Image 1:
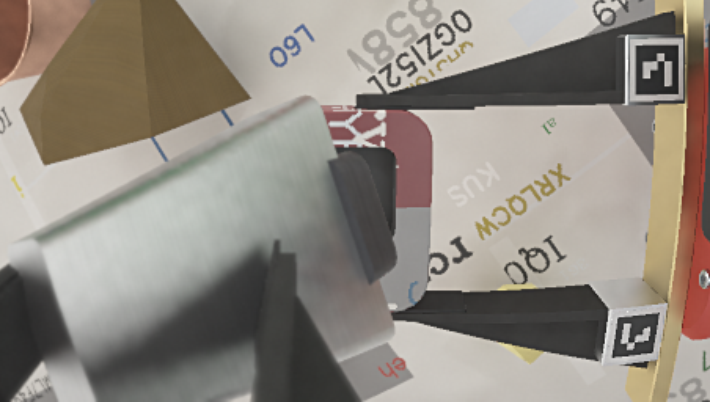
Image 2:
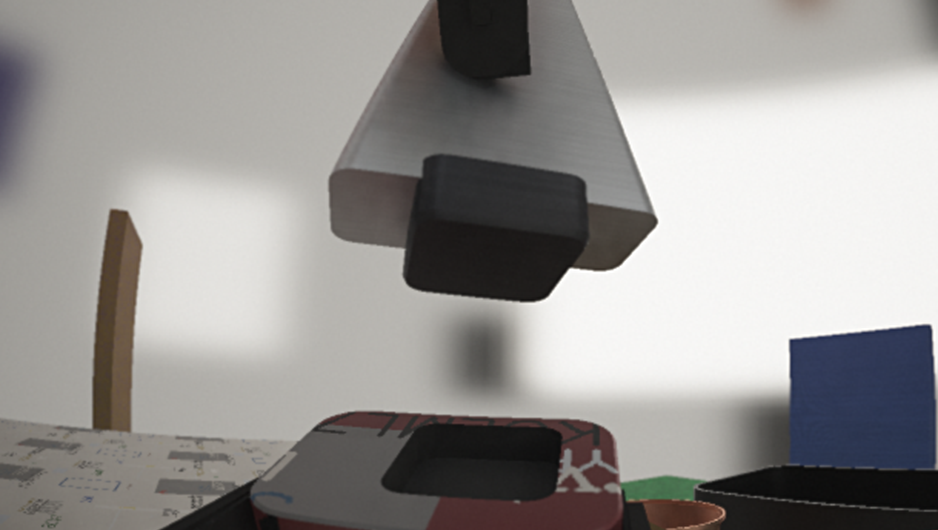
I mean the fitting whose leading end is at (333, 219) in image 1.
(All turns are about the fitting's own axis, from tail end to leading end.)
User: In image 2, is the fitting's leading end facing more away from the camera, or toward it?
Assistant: Toward
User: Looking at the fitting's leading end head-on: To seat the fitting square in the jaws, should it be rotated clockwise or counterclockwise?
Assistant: Counterclockwise
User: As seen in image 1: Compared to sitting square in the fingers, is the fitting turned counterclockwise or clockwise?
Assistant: Counterclockwise
